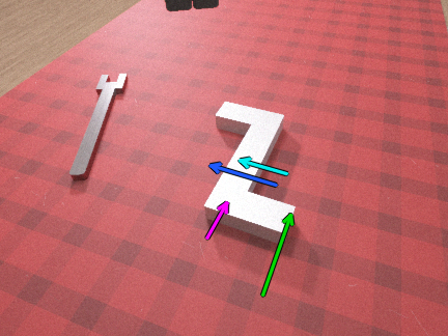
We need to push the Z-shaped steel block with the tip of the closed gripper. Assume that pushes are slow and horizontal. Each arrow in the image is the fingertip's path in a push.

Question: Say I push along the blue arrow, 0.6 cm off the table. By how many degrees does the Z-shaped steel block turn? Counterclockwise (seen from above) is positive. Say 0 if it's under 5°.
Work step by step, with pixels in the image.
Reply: The push goes from (276, 185) to (211, 165).
In the image, it goes mostly left.
The center of mass is at (249, 161).
The push's line passes below the center of mass.
Pushing left, below the center of mass, turns it clockwise.
Answer: -36
